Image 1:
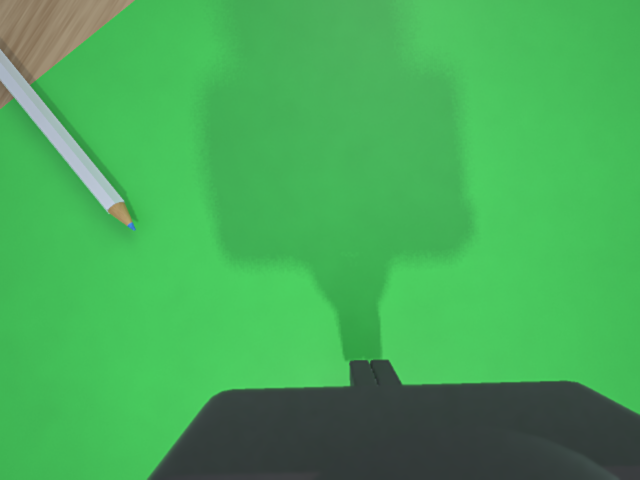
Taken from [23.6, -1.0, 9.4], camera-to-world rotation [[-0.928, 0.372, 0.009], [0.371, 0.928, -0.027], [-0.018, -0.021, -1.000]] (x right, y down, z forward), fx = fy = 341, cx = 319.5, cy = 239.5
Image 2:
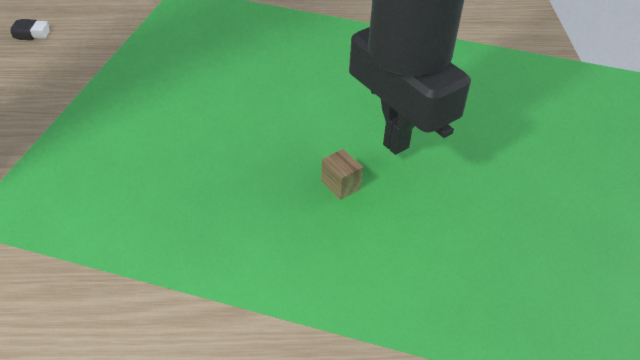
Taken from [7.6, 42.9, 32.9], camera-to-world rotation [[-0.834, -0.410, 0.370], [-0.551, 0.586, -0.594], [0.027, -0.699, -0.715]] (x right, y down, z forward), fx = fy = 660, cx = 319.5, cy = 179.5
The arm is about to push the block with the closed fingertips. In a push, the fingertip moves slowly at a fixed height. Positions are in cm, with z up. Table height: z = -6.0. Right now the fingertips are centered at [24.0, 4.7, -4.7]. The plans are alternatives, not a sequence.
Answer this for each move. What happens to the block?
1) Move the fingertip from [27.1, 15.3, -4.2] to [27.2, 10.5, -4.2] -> It slides, and turns clockwise by about 15° (seen from above).
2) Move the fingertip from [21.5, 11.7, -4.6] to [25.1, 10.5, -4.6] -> It slides along with almost no turn.
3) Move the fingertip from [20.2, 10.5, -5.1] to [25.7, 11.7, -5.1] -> It slides, and turns clockwise by about 30° (seen from above).
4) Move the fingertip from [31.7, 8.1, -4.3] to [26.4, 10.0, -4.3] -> It slides along with almost no turn.
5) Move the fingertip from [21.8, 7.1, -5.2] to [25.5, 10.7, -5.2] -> It slides, and turns clockwise by about 35° (seen from above).
